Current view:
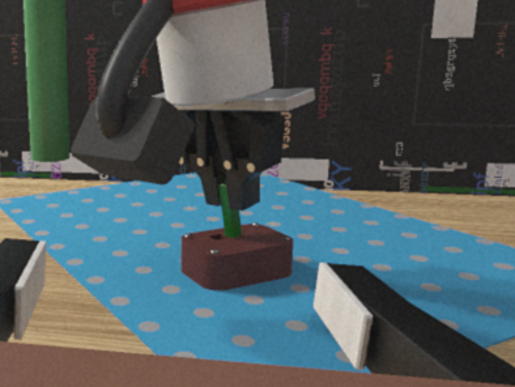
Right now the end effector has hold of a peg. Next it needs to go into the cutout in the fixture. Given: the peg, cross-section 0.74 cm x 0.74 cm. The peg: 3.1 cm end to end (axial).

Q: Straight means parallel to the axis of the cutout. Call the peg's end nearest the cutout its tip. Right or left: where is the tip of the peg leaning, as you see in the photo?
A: right
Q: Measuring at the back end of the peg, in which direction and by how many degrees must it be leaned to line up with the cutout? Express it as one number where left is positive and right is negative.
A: -8°
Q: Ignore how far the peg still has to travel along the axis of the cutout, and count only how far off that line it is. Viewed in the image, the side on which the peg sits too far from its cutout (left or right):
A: Right
